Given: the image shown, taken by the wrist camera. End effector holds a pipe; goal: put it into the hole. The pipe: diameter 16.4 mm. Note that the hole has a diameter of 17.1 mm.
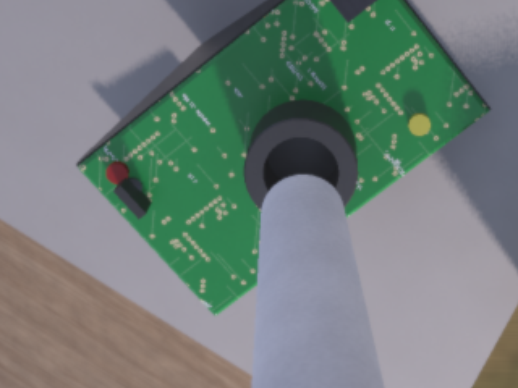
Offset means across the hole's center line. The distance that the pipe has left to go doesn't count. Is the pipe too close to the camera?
Yes.

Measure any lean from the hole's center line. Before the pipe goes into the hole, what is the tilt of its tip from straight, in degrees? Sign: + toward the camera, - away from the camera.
-5°

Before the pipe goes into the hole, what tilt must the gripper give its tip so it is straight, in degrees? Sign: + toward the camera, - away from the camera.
+5°

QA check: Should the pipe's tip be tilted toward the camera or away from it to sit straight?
The tip should be tilted 5° toward the camera.

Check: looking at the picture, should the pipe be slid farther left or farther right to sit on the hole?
Farther left

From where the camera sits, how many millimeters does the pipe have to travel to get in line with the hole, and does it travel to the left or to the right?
1.2 mm, to the left

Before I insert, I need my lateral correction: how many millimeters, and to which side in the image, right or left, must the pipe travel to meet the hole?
1.2 mm, left

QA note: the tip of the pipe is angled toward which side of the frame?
Left

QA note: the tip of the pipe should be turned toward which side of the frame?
Right
